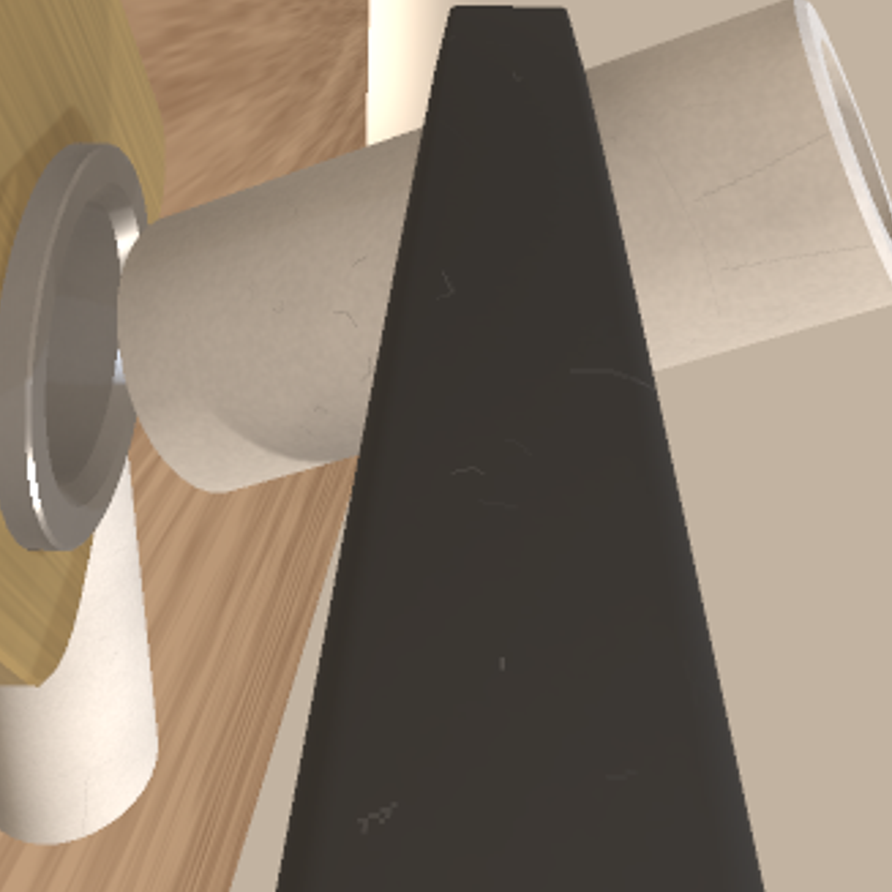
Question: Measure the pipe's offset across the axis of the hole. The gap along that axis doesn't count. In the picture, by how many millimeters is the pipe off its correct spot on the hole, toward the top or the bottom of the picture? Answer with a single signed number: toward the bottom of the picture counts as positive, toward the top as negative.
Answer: +1 mm
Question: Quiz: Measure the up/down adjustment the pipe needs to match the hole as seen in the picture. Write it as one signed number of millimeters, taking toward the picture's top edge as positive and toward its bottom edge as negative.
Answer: +1 mm
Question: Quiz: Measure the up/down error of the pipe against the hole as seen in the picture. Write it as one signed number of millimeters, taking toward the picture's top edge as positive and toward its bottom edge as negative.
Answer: -1 mm
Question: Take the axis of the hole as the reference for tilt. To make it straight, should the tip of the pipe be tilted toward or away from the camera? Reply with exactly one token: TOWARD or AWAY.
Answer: TOWARD
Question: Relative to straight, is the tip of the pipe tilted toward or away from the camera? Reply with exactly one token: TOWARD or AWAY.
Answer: AWAY
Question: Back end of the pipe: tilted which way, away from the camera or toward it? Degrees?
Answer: Toward the camera, 21.3°
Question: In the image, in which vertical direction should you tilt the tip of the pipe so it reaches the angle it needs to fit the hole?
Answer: Up
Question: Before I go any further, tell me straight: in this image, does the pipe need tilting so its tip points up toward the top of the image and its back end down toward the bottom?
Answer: Yes
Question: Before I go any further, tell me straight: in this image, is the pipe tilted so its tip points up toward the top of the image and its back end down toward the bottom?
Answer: No
